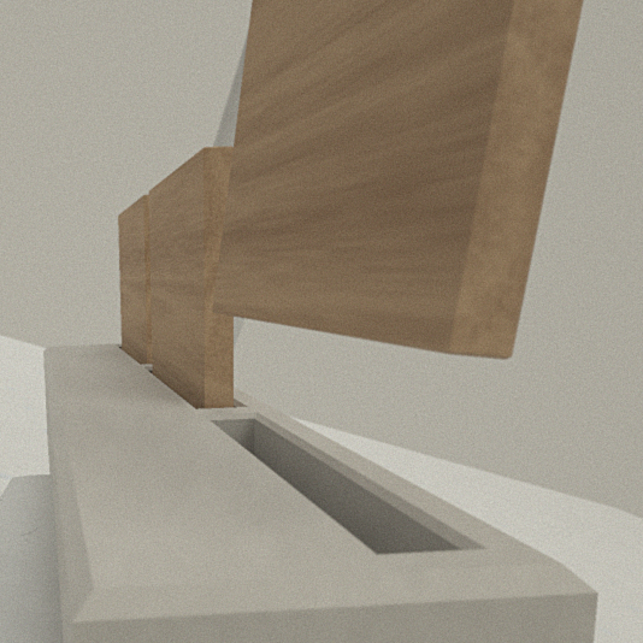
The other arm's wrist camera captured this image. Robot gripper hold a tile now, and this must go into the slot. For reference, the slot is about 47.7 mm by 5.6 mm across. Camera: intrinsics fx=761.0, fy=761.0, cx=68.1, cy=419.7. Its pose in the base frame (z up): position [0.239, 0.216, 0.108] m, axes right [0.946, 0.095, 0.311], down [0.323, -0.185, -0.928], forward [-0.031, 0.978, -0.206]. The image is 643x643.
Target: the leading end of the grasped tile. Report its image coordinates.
(310, 328)
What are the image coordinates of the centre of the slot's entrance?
(296, 459)
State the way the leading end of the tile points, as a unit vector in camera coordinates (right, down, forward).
[-0.10, 0.98, 0.18]
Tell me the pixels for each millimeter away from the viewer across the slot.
2.5
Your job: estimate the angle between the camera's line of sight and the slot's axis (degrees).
76
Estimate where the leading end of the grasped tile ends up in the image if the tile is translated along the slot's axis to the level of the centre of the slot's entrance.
(308, 467)
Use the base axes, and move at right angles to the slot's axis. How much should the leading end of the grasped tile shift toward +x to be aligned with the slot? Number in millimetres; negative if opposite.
-0.3
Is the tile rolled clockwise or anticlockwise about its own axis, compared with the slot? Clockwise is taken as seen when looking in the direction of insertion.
Anticlockwise
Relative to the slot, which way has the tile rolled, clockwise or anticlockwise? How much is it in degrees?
3° anticlockwise
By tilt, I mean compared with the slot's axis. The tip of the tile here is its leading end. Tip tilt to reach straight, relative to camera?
2° away from the camera.
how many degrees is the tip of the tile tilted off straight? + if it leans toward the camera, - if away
+2°
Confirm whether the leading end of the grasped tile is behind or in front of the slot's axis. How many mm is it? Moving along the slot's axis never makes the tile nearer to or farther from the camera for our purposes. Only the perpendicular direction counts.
3.0 mm in front
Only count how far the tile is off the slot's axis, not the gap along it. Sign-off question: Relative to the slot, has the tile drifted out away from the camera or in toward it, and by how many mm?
In toward the camera, 3.0 mm
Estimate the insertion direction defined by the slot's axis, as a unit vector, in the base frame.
[0.35, 0.00, -0.94]
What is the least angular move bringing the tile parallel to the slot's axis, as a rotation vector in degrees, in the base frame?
[1, -8, 0]
